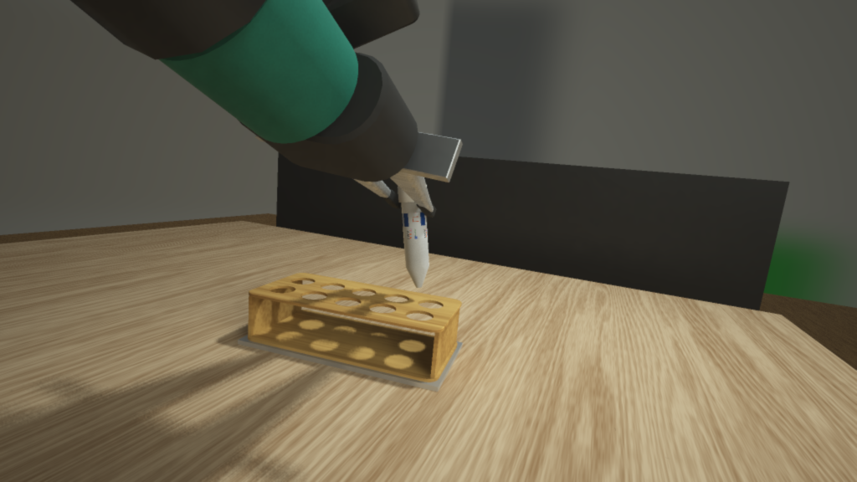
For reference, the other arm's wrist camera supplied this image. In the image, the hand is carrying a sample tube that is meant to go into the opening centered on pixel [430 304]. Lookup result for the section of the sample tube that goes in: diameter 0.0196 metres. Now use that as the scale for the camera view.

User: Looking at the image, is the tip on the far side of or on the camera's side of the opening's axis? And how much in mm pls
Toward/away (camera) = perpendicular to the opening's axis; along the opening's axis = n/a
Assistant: Unclear from this view: somewhere between 2.0 mm to the camera's side and 10.0 mm to the far side. A closer look or another angle would help.
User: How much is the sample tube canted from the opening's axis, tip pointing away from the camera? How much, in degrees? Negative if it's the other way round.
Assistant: -3
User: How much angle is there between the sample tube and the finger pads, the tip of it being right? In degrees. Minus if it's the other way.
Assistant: 15
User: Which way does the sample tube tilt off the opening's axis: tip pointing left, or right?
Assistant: right
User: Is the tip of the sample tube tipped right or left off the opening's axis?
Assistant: right
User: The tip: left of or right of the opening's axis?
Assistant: left
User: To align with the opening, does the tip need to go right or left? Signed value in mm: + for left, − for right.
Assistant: -11.0
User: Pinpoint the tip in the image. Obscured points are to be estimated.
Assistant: [418, 287]
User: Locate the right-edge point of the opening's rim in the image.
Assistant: [443, 305]
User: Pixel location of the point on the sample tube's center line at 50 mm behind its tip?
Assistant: [414, 227]
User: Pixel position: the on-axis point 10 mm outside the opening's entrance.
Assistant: [431, 292]
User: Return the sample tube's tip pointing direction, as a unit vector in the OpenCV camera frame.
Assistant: [0.06, 0.99, 0.12]
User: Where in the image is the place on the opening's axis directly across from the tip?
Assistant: [432, 289]
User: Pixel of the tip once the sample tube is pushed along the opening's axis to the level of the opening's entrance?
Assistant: [417, 301]
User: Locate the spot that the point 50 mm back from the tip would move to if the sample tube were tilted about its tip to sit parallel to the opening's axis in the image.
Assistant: [424, 227]
